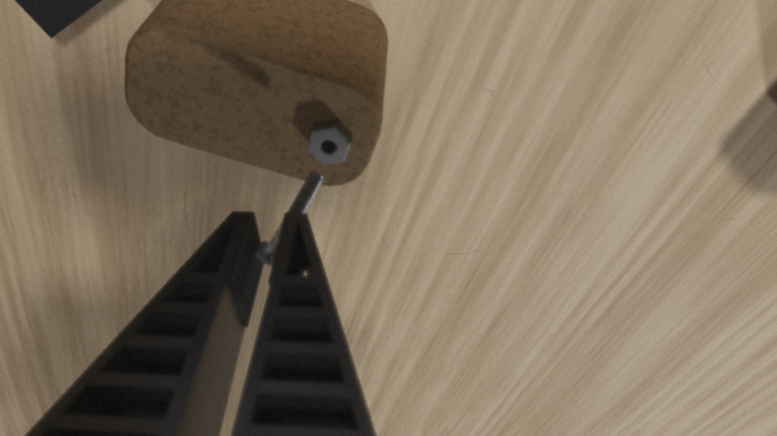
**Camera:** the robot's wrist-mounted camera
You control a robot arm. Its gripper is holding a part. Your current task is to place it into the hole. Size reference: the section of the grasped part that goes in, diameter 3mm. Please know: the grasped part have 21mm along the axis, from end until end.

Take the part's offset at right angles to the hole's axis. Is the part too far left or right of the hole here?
left
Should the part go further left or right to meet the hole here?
right
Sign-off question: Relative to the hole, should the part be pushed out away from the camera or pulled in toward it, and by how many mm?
In toward the camera, 2.0 mm
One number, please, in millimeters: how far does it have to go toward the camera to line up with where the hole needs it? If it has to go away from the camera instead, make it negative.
+2.0 mm
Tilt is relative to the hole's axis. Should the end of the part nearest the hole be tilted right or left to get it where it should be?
left
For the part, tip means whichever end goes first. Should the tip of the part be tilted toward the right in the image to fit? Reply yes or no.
no
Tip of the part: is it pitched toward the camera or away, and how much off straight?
Toward, 21°
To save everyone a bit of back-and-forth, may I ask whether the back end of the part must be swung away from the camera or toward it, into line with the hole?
Toward
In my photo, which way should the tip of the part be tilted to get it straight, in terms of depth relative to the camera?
Away from the camera
